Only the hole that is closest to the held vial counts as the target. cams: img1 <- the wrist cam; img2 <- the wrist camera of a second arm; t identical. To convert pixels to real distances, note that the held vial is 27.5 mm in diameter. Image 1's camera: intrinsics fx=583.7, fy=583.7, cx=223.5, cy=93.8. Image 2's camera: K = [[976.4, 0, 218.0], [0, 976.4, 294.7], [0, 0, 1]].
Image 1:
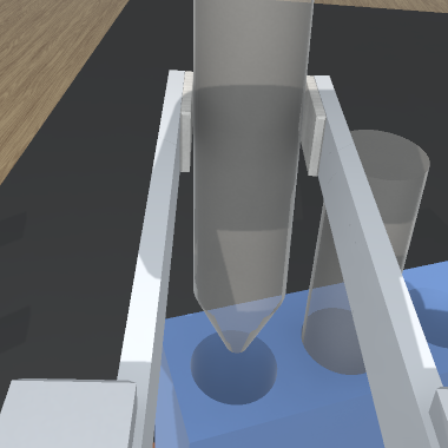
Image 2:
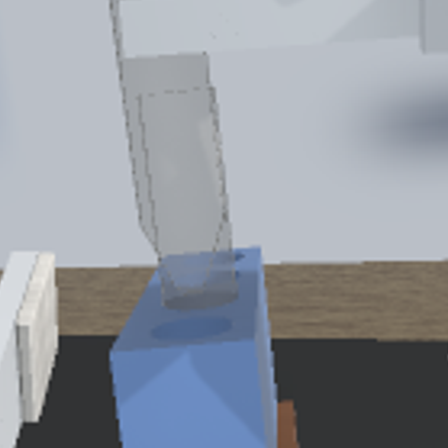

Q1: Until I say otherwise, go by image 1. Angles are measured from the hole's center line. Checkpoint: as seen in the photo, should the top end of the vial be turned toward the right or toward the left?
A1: right
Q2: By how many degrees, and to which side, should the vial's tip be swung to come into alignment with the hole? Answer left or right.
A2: 2 degrees, left
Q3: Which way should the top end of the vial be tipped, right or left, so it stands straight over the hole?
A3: It should be tipped right.
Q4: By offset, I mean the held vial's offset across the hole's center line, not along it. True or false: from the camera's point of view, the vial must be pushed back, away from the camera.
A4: True
